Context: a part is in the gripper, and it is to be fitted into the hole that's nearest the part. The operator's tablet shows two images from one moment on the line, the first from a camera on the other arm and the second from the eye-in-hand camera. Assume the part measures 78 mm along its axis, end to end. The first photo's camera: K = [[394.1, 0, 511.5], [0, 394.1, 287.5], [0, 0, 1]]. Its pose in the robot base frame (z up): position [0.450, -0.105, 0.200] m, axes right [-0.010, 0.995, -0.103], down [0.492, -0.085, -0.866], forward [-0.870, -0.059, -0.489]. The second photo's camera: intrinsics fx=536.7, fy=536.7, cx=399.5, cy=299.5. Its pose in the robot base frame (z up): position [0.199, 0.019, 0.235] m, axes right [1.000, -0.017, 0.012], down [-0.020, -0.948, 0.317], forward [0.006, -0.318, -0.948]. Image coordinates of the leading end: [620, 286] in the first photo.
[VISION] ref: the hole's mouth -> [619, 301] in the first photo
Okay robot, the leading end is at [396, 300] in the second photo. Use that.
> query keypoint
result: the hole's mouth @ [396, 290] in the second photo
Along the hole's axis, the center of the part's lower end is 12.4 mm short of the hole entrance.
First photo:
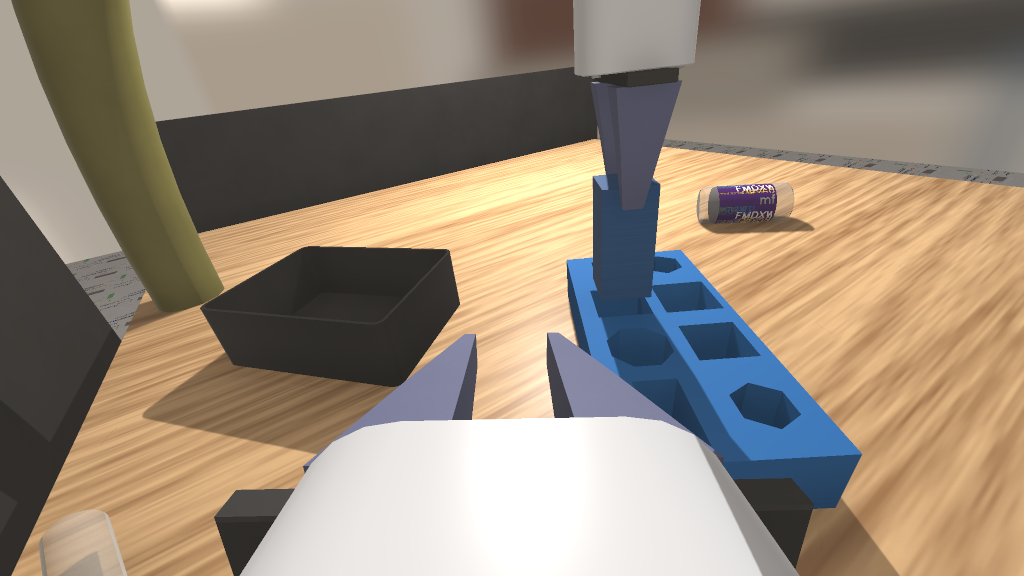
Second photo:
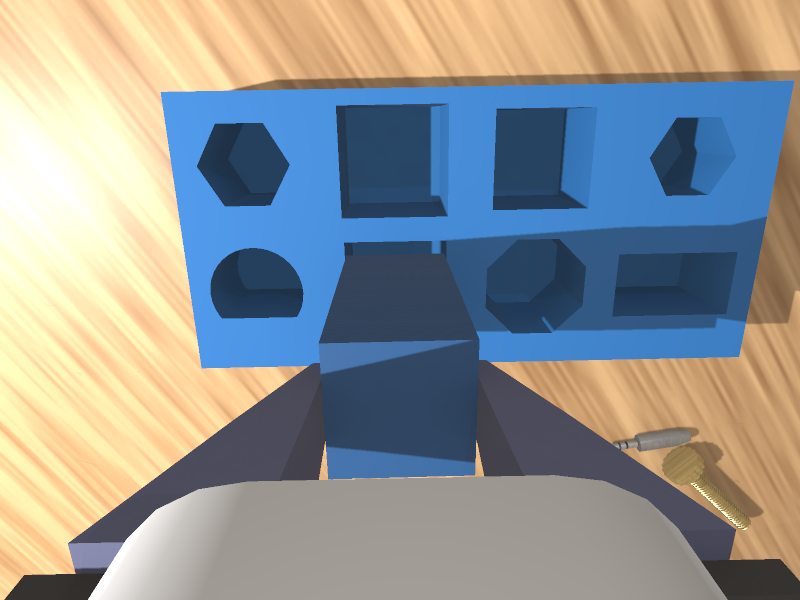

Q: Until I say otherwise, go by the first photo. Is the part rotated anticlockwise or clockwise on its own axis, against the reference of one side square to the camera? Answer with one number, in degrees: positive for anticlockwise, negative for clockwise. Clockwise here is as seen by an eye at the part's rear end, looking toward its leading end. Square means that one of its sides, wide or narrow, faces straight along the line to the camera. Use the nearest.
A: 14
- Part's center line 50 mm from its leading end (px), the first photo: [622, 222]
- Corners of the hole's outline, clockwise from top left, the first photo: [590, 290], [638, 286], [653, 313], [598, 317]
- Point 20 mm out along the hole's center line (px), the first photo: [620, 277]
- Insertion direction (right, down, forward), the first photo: [0.10, 0.87, 0.49]
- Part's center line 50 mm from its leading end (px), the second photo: [398, 359]
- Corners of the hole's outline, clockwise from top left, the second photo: [344, 242], [446, 240], [445, 335], [348, 337]
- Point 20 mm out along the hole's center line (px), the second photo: [396, 307]
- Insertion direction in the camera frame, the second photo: [-0.01, -0.32, 0.95]
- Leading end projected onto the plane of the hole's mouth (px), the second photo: [396, 290]
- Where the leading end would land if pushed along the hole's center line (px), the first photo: [619, 301]
